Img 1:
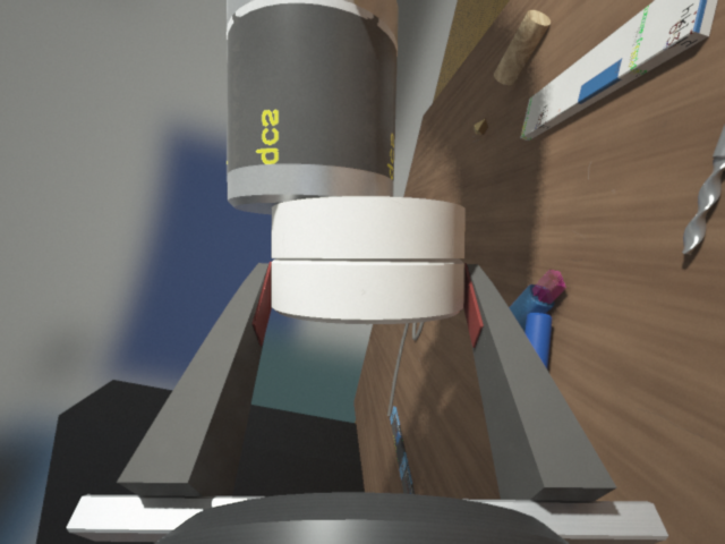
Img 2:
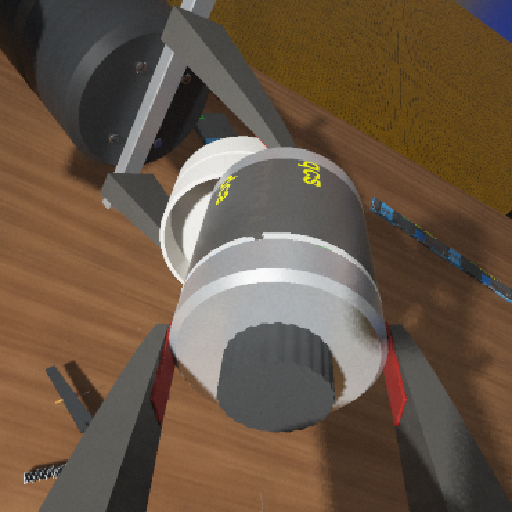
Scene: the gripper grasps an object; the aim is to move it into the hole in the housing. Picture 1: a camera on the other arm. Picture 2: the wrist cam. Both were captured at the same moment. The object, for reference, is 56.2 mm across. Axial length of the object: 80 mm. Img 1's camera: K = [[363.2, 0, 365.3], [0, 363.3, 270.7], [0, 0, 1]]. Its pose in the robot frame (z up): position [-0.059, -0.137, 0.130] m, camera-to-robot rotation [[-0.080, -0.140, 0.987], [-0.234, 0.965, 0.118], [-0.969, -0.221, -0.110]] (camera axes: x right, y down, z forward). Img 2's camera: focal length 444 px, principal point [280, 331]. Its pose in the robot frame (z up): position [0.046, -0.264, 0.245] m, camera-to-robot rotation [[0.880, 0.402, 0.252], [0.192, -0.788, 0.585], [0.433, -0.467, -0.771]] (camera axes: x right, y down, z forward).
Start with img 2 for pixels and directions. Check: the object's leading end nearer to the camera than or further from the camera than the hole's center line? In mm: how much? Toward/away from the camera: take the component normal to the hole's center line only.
13 mm nearer

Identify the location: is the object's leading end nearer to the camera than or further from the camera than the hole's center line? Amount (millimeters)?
13 mm nearer

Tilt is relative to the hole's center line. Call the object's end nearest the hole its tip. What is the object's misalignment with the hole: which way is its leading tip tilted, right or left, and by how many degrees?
Right, 1.9 degrees

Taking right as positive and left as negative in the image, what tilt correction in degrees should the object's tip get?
-1.9°
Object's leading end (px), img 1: [312, 211]
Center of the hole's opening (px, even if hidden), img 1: [368, 212]
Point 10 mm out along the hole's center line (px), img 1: [368, 181]
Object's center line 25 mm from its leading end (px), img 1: [313, 138]
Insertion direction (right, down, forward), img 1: [0.00, 1.00, 0.04]
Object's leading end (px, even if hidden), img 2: [285, 222]
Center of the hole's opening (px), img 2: [241, 248]
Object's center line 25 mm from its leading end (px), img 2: [283, 262]
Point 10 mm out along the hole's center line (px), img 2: [239, 263]
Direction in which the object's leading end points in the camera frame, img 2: [0.04, -0.70, 0.71]
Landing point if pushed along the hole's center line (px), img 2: [285, 220]
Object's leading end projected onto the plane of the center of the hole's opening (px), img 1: [312, 214]

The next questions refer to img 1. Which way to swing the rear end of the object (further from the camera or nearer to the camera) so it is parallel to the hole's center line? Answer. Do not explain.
Further

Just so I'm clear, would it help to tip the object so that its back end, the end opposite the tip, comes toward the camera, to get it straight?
No

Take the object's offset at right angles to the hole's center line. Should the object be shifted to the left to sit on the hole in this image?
No

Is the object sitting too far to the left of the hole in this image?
Yes
